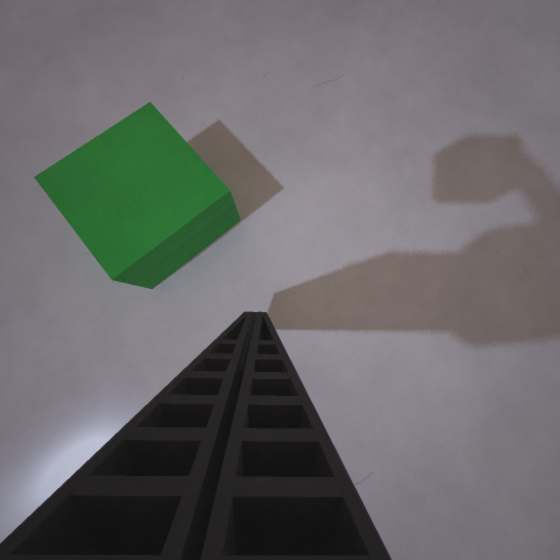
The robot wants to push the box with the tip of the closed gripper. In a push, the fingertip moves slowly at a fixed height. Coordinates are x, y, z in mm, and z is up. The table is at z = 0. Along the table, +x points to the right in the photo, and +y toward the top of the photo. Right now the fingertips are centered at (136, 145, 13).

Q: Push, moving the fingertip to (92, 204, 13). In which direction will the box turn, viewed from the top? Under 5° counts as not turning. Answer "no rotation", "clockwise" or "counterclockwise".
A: counterclockwise
